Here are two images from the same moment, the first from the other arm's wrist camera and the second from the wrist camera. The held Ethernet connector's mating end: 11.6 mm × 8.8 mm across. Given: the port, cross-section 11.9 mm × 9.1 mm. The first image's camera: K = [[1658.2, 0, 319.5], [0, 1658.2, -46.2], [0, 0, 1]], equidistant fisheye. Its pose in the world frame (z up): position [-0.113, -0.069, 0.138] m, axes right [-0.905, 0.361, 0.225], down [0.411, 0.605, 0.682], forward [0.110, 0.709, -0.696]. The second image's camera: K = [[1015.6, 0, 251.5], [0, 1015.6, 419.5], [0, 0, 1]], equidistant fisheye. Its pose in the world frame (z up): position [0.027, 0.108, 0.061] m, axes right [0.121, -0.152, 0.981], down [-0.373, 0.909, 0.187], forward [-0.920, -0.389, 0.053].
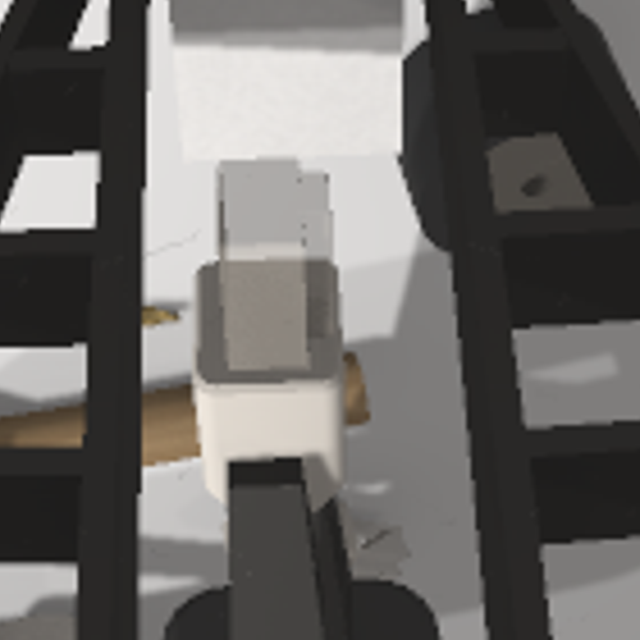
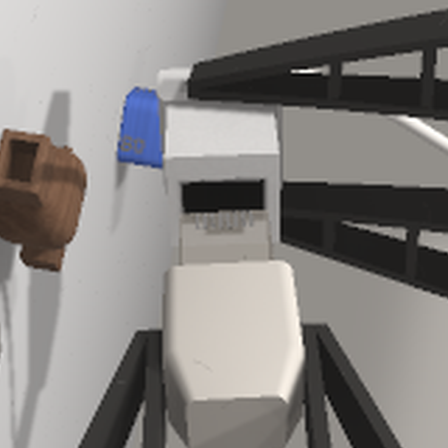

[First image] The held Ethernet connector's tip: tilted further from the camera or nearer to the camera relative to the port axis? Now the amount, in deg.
Further, 1 degree
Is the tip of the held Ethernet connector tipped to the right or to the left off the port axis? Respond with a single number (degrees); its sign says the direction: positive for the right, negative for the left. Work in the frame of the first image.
0
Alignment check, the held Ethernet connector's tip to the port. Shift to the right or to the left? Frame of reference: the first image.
Right
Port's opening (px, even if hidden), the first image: (289, 83)
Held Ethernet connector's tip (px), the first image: (259, 193)
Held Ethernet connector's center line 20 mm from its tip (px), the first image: (269, 357)
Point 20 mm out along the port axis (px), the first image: (296, 265)
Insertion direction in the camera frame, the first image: [-0.02, -0.80, -0.60]
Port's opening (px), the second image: (223, 201)
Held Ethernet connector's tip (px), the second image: (224, 231)
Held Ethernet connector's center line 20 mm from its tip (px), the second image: (230, 328)
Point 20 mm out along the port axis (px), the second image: (226, 286)
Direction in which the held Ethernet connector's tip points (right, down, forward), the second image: [-0.06, -0.71, 0.70]
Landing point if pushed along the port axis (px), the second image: (222, 185)
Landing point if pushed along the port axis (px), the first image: (253, 84)
